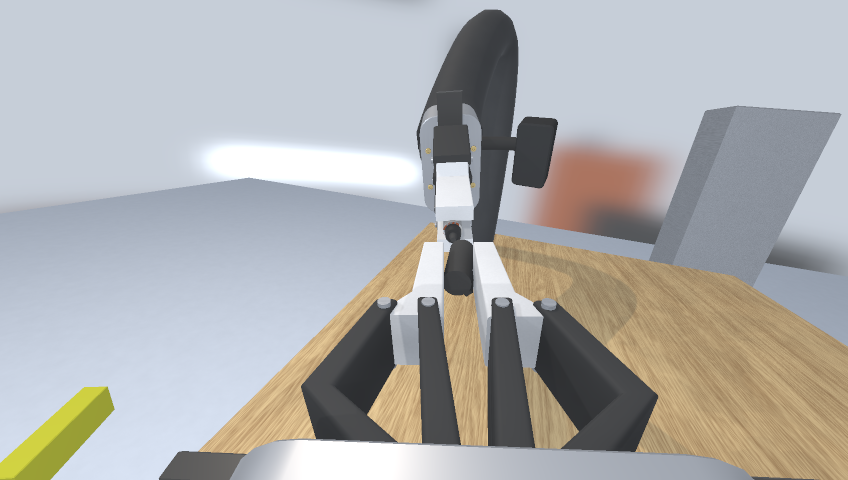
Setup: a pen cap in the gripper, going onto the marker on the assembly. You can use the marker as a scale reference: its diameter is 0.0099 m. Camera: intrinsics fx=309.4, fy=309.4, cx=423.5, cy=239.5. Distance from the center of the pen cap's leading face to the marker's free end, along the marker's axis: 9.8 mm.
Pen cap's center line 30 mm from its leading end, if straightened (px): (465, 280)
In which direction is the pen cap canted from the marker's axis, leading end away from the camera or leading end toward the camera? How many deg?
Away, 1 degree
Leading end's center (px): (462, 250)
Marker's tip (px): (453, 239)
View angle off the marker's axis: 25 degrees
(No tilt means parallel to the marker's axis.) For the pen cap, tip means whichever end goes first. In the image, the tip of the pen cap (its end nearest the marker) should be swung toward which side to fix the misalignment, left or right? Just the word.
left
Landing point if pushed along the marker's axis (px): (461, 242)
